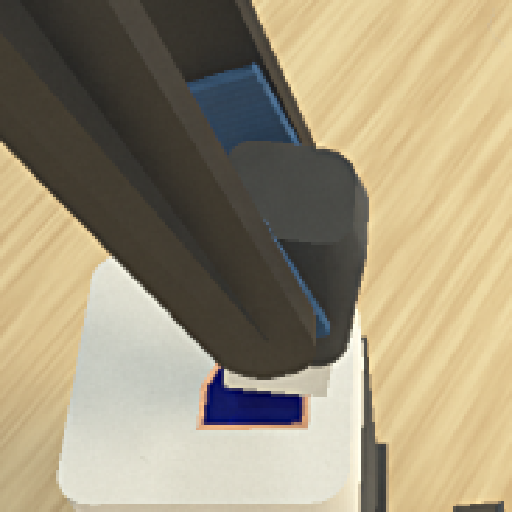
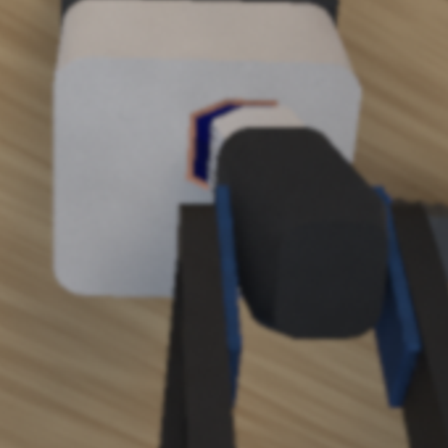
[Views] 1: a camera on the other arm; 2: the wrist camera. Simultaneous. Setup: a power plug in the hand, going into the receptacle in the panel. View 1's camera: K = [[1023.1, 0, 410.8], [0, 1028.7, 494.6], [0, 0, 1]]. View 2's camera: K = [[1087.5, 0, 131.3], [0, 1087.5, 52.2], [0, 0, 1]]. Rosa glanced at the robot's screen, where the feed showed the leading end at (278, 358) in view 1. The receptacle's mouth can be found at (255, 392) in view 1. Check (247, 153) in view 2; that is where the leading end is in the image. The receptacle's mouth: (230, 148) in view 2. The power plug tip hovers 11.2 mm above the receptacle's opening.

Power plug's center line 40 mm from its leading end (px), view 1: (289, 202)
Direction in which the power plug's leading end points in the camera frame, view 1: [-0.15, 0.33, 0.93]
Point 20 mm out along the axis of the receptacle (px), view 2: (242, 215)
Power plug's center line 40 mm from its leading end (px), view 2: (325, 272)
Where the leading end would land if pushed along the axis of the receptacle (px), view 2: (240, 119)
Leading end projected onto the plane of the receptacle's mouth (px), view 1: (287, 398)

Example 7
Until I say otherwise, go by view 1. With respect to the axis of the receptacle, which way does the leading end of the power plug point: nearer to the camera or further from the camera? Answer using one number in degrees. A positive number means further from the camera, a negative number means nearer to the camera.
10

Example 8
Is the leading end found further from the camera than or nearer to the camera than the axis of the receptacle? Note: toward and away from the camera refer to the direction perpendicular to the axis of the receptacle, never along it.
Nearer

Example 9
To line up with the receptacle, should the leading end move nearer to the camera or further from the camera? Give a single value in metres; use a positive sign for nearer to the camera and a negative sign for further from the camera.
-0.0026

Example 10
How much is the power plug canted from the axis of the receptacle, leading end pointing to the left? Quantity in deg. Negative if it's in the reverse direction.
7

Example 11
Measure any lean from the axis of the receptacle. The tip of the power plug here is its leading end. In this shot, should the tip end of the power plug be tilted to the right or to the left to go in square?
It should be tilted to the right.

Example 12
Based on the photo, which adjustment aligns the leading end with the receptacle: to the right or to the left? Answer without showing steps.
Left

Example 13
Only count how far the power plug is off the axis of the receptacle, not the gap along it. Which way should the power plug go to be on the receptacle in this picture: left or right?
left
